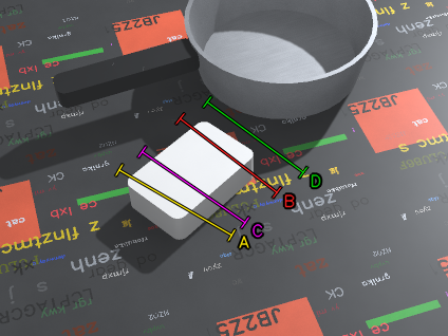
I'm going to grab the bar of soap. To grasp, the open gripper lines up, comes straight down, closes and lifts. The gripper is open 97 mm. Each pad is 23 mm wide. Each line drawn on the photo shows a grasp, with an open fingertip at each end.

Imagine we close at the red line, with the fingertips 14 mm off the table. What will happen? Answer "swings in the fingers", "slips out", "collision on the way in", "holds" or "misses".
holds
